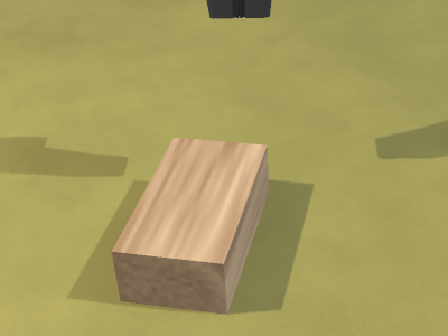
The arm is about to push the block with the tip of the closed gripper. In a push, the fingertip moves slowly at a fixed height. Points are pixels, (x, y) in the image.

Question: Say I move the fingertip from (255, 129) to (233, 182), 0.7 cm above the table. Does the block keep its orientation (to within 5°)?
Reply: Yes
